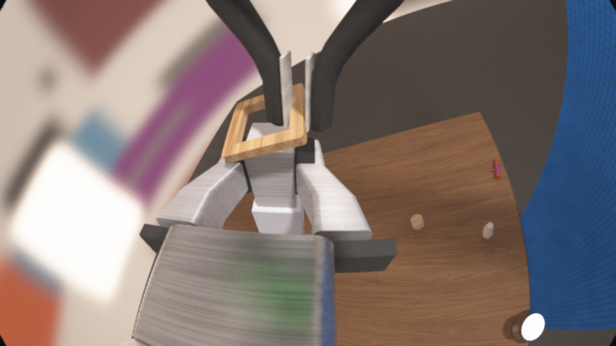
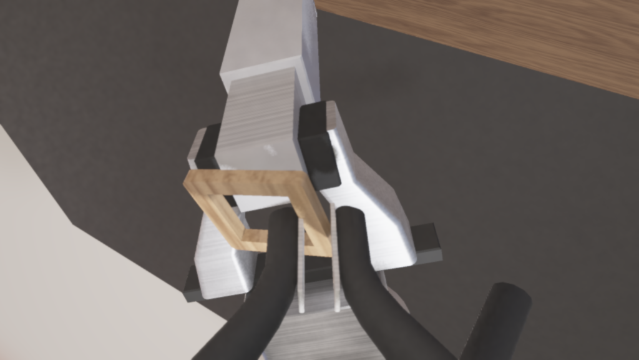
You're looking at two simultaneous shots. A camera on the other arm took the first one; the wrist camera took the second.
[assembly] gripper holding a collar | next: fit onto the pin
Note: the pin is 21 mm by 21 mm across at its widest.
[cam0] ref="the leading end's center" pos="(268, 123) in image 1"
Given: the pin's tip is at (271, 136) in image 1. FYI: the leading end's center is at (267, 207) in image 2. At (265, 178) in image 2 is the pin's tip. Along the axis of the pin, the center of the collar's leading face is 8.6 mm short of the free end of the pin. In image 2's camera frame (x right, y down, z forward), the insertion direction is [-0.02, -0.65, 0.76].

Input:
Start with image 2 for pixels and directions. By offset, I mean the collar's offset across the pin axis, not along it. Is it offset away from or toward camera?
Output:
Away
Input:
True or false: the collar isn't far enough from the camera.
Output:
False
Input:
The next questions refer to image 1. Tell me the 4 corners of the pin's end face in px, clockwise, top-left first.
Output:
(252, 122), (296, 122), (293, 152), (242, 152)
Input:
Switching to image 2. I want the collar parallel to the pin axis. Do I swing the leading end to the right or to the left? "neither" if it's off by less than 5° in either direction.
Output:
Left
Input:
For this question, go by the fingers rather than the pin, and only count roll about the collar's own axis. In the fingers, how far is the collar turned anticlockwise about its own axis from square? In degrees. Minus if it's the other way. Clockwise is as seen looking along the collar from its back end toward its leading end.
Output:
16
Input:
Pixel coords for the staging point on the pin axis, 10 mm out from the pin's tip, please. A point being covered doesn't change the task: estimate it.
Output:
(262, 203)
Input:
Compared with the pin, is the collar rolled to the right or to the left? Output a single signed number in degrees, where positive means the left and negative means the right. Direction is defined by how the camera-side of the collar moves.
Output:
1
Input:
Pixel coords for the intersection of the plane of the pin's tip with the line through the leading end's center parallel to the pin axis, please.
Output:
(268, 186)
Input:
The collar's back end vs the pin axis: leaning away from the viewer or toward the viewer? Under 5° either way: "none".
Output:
Away
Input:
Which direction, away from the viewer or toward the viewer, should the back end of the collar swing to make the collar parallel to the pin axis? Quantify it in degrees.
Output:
Toward, 15°
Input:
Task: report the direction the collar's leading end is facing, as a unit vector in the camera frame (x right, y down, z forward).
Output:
[0.23, -0.79, 0.57]
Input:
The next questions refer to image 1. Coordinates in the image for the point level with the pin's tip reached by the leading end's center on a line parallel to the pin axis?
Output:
(270, 140)
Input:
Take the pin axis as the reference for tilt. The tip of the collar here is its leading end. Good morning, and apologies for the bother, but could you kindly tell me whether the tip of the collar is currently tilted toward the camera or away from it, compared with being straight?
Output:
Away
